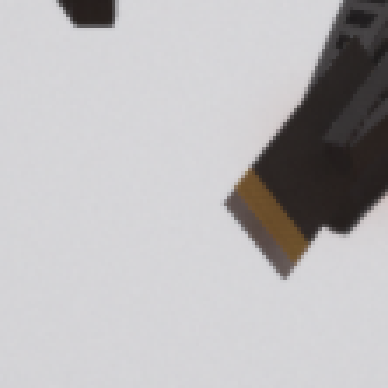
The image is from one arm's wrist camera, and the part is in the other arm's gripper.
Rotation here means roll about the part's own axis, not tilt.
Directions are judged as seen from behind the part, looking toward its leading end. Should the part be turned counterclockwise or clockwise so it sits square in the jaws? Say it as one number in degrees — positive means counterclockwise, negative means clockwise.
17

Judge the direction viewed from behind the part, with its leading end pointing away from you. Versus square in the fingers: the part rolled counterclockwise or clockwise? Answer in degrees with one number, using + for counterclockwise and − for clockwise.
-17

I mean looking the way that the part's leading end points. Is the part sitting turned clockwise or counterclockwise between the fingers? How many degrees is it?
clockwise, 17°
